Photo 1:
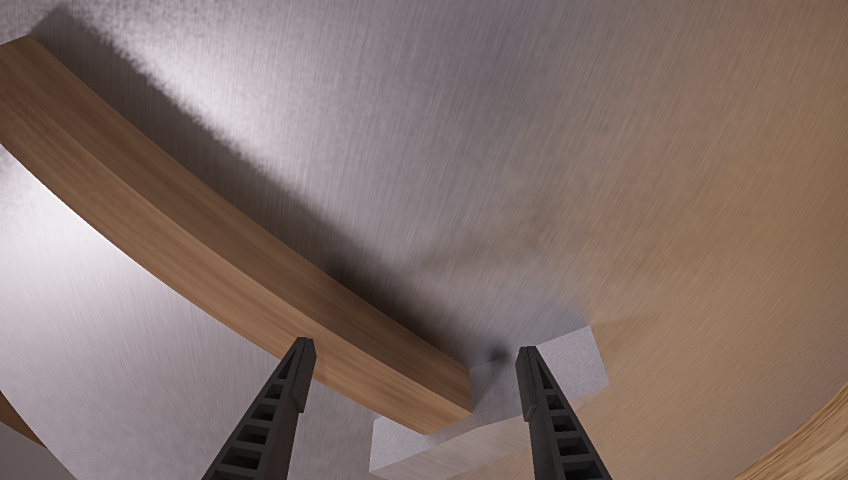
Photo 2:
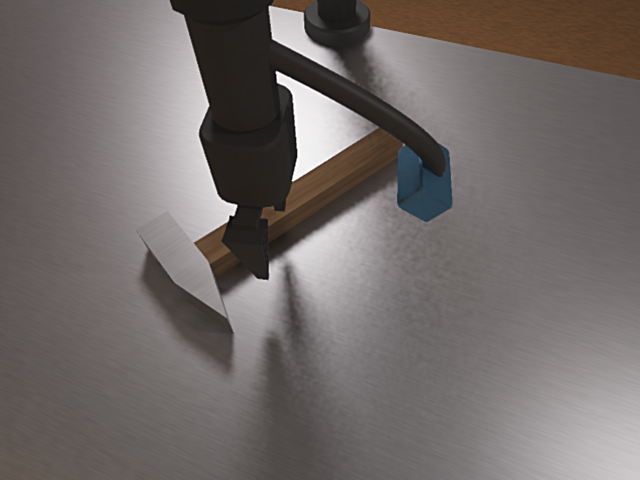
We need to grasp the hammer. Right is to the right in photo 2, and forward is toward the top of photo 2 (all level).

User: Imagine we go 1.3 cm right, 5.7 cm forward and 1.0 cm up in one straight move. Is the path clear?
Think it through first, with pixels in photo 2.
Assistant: Path of the gripper's tip: [272, 241] to [288, 182]
Height above the table: 3.3 cm to 4.3 cm
Nothing is in the way.
Answer: Yes
